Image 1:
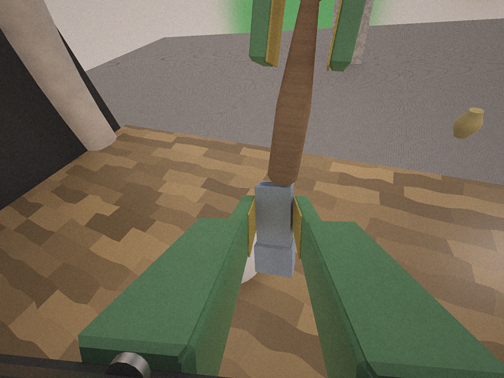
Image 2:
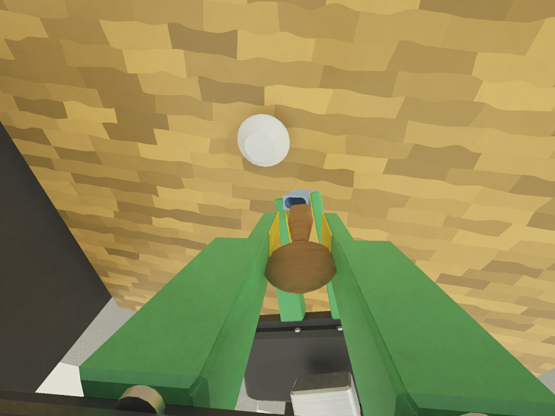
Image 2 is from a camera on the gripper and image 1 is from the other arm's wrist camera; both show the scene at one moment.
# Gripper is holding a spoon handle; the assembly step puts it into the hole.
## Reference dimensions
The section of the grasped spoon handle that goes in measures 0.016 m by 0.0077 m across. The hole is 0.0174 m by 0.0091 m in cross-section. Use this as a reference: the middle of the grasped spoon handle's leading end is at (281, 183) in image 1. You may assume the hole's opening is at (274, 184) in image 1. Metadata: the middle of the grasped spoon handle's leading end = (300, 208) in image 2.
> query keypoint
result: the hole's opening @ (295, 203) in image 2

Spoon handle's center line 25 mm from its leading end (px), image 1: (288, 137)
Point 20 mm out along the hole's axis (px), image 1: (273, 148)
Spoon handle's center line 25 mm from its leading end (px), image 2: (300, 215)
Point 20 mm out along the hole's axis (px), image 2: (289, 206)
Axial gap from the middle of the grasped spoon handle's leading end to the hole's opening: 0.002 m
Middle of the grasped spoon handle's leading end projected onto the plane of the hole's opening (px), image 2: (300, 207)
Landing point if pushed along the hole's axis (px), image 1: (281, 186)
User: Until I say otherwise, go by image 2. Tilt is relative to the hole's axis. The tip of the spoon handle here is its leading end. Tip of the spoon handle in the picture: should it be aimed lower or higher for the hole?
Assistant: lower
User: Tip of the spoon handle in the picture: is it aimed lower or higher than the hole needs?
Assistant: higher
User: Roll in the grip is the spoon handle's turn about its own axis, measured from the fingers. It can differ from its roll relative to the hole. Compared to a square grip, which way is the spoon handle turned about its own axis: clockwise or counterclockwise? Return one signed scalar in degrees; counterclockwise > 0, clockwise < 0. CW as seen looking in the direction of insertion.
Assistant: +6
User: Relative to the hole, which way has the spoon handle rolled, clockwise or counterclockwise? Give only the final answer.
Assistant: Counterclockwise
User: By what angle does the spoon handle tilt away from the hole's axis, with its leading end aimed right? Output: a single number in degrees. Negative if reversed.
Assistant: -9
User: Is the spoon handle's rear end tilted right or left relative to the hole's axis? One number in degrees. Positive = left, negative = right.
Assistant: -9
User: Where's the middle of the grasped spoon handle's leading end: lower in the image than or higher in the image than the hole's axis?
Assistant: Lower
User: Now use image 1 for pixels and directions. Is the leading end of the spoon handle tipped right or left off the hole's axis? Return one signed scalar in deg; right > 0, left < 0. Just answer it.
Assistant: -8
